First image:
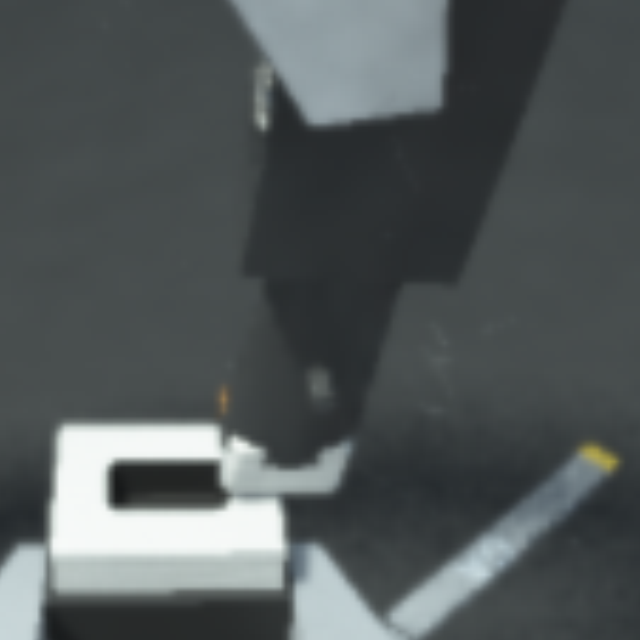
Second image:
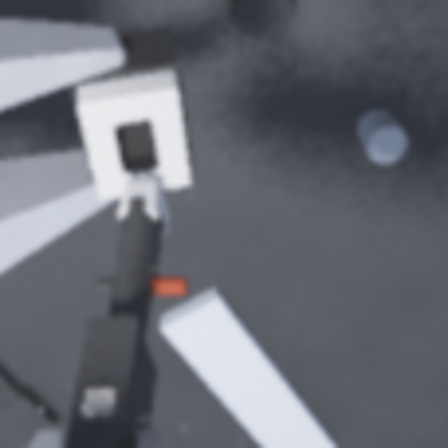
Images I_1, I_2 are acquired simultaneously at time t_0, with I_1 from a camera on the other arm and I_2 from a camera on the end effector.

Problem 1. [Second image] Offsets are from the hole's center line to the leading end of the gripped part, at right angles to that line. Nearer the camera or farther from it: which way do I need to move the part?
Nearer the camera.

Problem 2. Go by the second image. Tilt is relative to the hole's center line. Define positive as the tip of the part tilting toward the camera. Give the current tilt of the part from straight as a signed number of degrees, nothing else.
6

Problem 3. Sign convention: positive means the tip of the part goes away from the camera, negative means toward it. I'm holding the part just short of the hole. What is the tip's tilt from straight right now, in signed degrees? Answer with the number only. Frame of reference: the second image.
-6

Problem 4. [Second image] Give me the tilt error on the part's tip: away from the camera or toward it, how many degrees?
Toward the camera, 6°

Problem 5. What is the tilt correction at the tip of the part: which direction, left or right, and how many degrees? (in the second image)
Left, 13°
